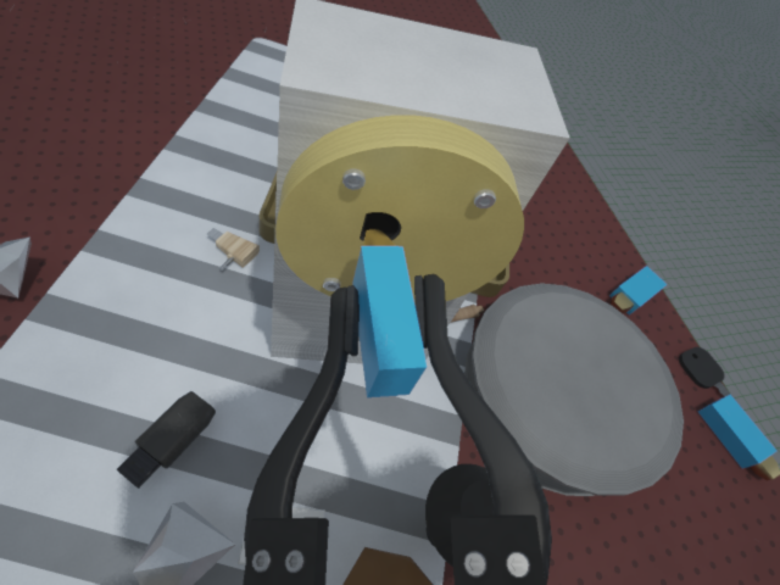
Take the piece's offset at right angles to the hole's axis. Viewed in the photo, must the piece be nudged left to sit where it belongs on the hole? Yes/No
No
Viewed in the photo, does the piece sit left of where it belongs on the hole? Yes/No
Yes
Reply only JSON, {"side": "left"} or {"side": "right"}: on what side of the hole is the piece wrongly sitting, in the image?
{"side": "left"}
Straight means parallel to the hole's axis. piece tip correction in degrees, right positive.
7
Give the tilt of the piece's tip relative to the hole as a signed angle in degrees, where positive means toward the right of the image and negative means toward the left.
-7°
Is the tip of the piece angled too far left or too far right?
Too far left
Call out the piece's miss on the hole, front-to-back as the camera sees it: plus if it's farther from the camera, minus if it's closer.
-2 mm
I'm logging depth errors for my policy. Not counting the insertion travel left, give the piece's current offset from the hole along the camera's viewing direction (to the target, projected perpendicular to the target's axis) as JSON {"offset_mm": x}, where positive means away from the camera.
{"offset_mm": -2}
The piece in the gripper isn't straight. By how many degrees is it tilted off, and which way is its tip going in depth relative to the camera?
2°, tip toward the camera
